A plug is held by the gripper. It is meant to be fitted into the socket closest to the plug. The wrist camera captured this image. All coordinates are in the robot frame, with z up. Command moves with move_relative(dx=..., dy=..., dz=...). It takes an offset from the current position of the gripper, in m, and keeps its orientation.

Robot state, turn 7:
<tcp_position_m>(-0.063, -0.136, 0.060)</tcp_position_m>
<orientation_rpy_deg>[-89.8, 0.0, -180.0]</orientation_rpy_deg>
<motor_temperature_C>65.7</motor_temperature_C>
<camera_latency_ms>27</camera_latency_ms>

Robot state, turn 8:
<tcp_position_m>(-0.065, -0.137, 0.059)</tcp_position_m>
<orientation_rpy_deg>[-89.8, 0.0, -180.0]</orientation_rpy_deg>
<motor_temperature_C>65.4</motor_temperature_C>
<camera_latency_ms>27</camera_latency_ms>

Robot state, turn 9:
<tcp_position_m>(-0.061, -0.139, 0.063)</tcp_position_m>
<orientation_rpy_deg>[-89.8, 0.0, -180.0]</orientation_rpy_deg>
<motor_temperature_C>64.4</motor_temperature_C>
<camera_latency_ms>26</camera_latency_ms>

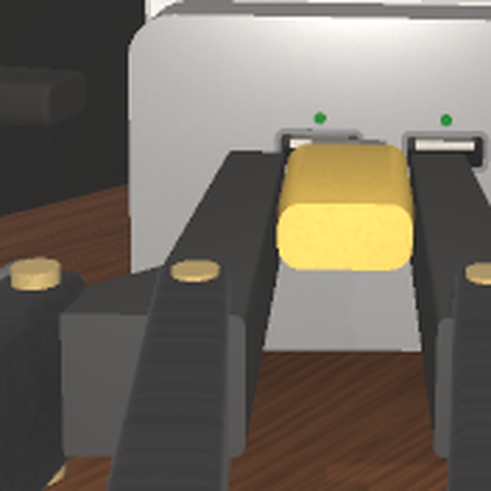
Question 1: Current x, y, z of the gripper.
(-0.061, -0.139, 0.063)

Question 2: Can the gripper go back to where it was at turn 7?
move_relative(dx=-0.002, dy=0.003, dz=-0.003)
